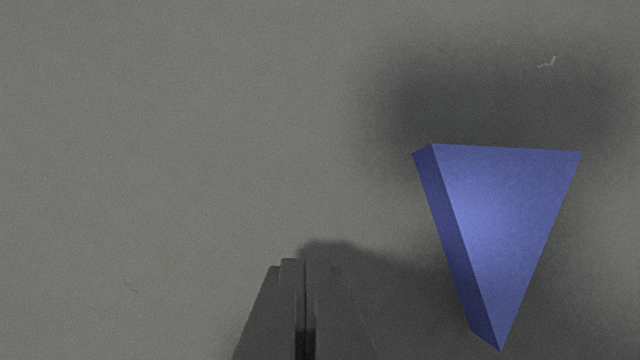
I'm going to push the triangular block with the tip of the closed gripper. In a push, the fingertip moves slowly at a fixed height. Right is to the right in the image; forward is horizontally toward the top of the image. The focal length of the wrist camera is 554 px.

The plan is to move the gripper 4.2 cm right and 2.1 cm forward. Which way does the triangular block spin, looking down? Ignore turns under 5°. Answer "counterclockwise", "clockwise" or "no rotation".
clockwise
